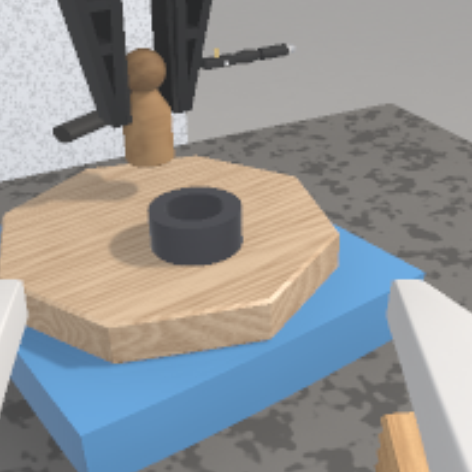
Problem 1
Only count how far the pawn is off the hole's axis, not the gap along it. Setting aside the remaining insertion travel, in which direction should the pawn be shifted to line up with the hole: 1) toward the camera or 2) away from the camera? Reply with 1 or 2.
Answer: 1
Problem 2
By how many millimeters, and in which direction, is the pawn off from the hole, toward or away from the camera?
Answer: 37.0 mm away from the camera
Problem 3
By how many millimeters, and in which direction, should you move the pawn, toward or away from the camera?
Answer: 37.0 mm toward the camera
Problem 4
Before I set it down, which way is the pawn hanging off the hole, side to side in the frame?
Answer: Left
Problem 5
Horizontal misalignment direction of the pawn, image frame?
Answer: left
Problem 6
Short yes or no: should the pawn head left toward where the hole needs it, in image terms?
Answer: No
